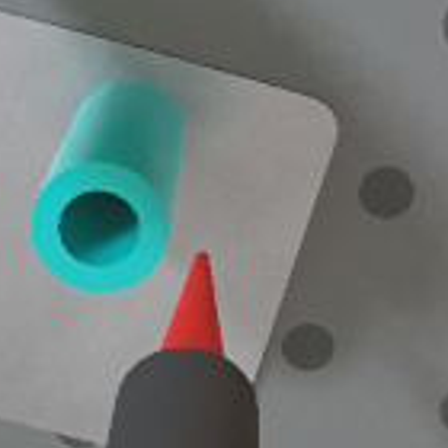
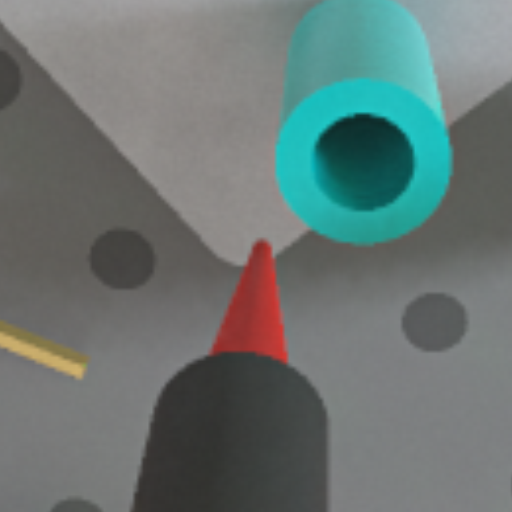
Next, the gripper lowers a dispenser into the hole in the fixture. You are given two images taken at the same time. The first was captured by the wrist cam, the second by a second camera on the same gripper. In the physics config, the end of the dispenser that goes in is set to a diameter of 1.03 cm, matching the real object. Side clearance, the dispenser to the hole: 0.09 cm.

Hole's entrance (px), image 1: (99, 229)
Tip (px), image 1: (202, 257)
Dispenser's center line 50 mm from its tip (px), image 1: (184, 431)
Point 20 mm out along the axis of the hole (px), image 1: (81, 284)
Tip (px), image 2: (262, 247)
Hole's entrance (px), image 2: (363, 162)
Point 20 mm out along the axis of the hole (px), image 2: (366, 223)
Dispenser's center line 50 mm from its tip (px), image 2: (237, 455)
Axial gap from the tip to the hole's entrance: 0.13 cm
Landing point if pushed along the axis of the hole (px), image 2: (262, 243)
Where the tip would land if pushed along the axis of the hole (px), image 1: (202, 254)

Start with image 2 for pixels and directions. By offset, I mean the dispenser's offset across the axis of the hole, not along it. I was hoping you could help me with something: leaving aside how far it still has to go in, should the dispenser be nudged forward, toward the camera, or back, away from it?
forward

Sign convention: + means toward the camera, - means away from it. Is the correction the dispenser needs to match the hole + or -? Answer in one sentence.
The correction is +.
